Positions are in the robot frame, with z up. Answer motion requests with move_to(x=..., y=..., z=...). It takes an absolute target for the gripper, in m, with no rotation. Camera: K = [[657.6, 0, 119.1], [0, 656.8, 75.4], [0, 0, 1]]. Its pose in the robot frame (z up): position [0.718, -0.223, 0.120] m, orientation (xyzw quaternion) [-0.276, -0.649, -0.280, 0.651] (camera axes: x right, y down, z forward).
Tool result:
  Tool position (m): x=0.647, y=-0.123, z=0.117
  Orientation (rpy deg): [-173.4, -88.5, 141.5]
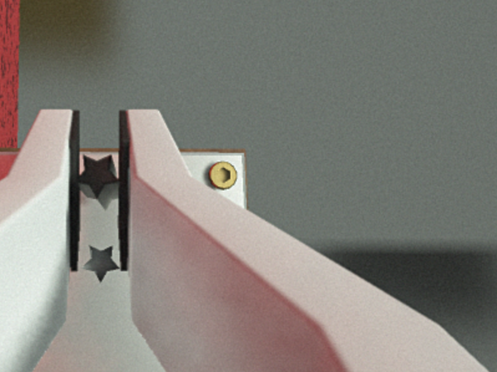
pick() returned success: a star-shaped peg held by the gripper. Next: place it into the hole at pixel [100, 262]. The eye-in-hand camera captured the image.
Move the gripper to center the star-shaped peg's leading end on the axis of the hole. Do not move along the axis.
move_to(x=0.660, y=-0.116, z=0.116)
